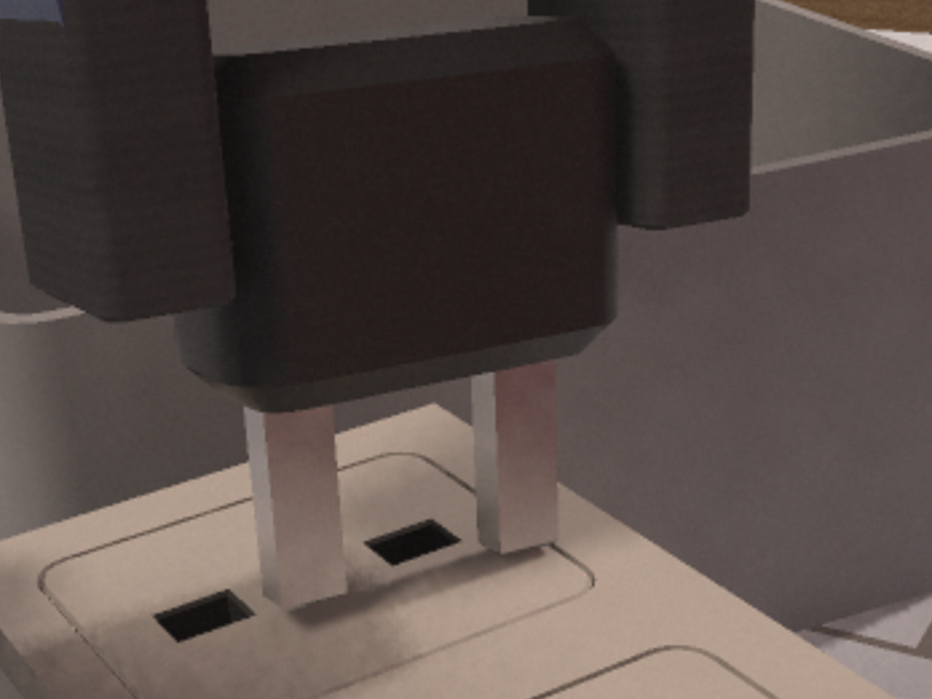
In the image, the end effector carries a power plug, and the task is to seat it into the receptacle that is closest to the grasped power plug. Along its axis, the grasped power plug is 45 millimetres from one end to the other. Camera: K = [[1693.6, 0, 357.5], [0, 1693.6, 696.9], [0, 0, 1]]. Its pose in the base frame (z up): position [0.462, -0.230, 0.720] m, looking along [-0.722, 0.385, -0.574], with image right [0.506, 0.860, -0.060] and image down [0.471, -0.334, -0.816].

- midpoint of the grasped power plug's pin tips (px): (414, 571)
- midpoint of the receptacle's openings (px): (310, 577)
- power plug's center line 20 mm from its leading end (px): (401, 352)
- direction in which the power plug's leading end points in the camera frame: [0.07, 0.91, 0.42]
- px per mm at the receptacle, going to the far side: 5.6
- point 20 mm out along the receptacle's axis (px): (293, 376)
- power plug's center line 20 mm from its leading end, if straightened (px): (405, 366)
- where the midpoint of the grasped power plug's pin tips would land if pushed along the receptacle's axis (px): (415, 585)
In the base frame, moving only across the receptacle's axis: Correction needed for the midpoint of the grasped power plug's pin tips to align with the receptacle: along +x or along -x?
-x
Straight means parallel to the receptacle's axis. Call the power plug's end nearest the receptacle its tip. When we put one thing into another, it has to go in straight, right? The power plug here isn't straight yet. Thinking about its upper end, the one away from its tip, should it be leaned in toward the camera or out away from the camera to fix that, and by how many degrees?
In toward the camera, 10 degrees.
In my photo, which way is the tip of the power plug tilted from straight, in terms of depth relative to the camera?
Toward the camera
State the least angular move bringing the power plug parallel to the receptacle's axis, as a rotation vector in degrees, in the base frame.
[5, 9, 0]
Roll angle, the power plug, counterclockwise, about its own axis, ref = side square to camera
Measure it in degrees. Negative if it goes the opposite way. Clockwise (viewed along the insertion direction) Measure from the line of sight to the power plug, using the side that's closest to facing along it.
28
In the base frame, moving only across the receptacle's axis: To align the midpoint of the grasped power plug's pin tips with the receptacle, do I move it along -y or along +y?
-y
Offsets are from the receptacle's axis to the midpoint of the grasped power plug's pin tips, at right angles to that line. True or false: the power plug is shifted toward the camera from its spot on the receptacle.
True
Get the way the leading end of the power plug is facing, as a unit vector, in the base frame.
[0.16, -0.08, -0.98]
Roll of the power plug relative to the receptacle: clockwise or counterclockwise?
clockwise
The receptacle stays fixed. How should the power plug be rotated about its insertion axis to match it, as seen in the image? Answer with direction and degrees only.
counterclockwise 3 degrees
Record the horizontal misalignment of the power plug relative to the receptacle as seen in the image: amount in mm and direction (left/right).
9.5 mm right
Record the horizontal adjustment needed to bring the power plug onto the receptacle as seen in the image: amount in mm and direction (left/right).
9.5 mm left
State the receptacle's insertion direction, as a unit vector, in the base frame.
[0.00, 0.00, -1.00]
